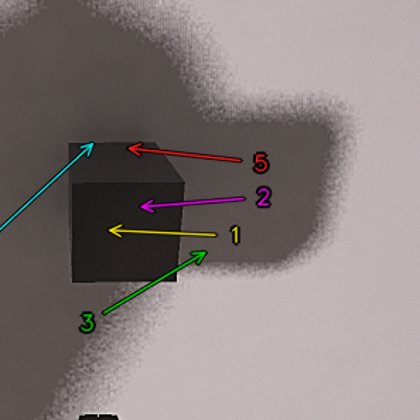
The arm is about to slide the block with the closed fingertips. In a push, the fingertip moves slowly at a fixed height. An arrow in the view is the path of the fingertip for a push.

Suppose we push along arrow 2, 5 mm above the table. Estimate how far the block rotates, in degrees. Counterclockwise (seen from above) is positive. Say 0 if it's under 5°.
-9
